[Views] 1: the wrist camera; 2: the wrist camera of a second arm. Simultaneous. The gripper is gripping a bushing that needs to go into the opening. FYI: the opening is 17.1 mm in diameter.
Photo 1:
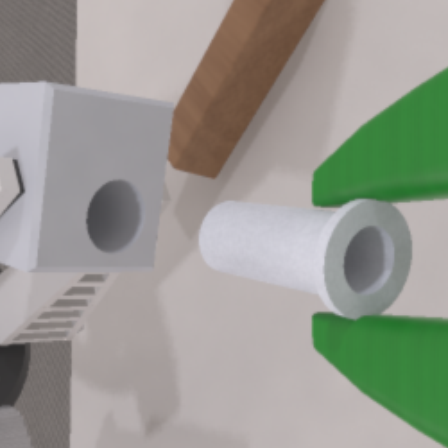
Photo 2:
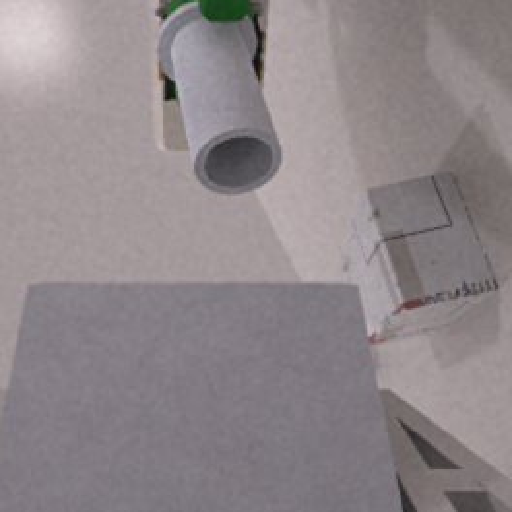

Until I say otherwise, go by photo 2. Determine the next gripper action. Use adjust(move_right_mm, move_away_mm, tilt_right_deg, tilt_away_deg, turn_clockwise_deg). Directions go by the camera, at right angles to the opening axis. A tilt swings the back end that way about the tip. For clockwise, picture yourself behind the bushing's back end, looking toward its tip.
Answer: adjust(-3.3, -0.4, 8, -1, 0)
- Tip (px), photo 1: (228, 236)
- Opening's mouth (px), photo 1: (116, 217)
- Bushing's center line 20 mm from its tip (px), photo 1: (303, 249)
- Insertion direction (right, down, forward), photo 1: [-0.53, -0.18, 0.83]
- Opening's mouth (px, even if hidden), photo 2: (222, 337)
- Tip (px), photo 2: (238, 162)
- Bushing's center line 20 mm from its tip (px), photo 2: (217, 86)
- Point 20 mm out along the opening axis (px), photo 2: (218, 215)
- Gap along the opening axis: 30.9 mm
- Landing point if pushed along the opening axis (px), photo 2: (249, 337)
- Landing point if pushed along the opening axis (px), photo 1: (127, 216)
